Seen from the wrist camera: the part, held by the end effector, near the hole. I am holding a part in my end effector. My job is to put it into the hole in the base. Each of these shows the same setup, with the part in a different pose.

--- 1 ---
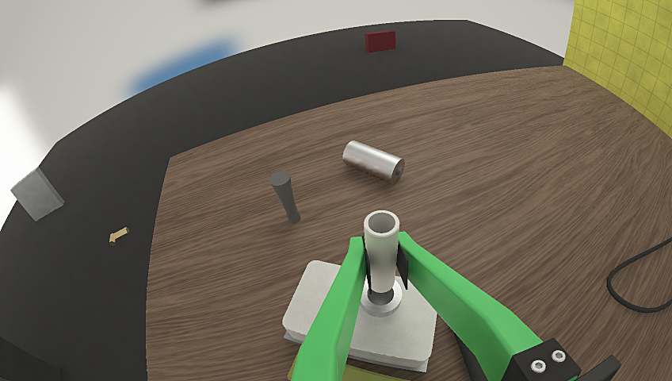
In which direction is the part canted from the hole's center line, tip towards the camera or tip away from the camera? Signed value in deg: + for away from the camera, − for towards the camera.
+1.3
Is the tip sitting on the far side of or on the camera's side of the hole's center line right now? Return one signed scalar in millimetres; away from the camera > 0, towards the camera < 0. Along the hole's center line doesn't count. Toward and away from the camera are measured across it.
+4.7
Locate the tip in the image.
x=381, y=281

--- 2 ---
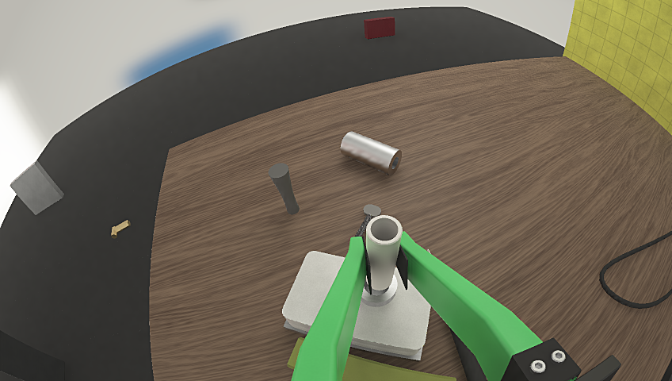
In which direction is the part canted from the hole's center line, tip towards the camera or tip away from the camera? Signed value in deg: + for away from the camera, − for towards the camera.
+3.9
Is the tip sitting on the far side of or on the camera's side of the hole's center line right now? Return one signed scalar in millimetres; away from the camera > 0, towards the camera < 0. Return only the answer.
-0.9
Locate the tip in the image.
x=379, y=278

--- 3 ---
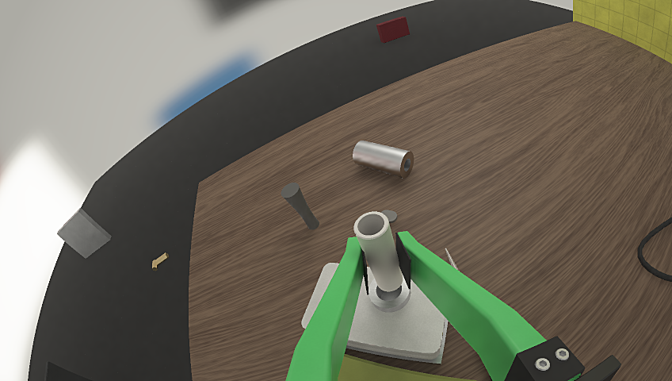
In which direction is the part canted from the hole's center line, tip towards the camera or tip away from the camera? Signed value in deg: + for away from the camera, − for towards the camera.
+0.7
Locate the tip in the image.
x=389, y=279

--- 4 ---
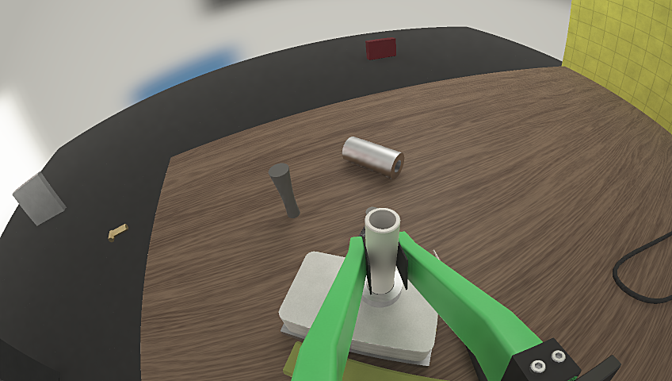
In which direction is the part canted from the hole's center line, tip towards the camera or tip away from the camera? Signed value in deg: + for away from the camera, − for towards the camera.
0.0
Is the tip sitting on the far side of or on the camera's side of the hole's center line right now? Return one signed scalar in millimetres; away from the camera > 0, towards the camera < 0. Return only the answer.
0.0
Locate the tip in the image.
x=380, y=282

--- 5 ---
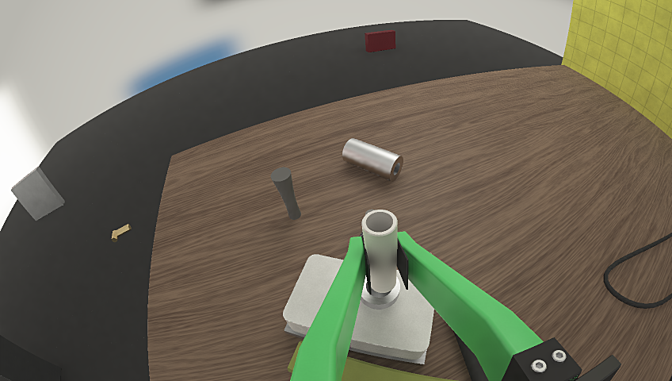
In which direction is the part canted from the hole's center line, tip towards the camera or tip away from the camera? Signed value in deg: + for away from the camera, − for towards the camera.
+0.7
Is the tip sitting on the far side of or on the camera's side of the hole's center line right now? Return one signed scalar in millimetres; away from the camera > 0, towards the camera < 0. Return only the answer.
-2.0
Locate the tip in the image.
x=382, y=281

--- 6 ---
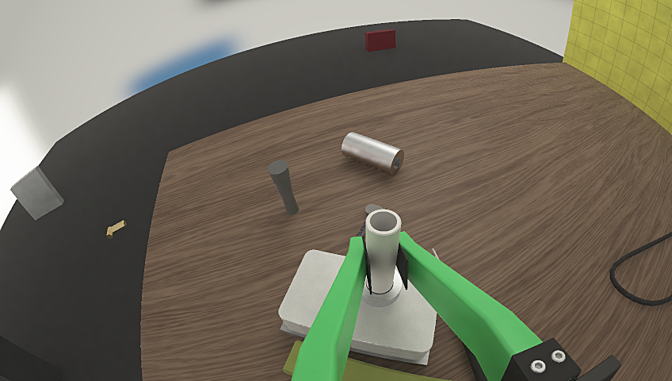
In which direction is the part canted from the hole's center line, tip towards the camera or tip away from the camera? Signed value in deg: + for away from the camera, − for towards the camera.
-0.1
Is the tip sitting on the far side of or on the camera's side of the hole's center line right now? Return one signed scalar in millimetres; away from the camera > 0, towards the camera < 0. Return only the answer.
+0.3
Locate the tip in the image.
x=379, y=281

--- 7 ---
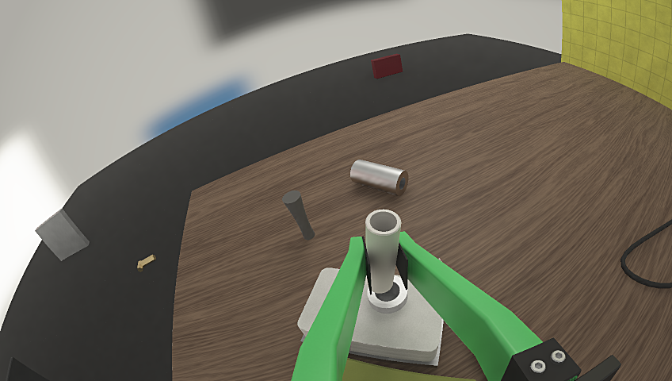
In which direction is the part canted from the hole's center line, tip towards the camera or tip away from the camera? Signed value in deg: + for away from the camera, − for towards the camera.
+6.7
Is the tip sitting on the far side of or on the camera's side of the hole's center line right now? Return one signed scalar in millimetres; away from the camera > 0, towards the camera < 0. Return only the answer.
-4.3
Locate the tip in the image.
x=379, y=281

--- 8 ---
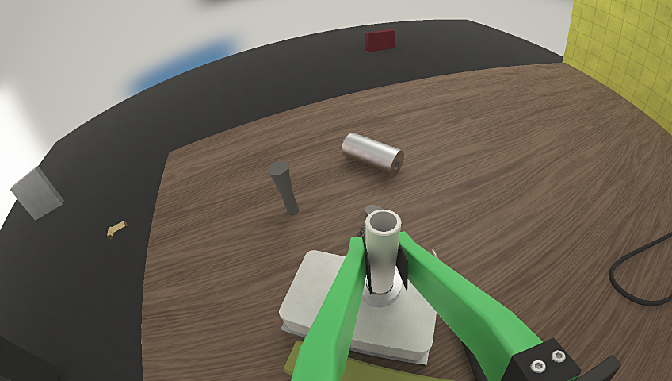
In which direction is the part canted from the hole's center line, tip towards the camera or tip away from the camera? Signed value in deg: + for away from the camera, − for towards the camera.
0.0
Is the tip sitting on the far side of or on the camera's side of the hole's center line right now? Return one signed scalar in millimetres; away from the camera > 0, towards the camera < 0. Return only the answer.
0.0
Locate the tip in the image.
x=379, y=281
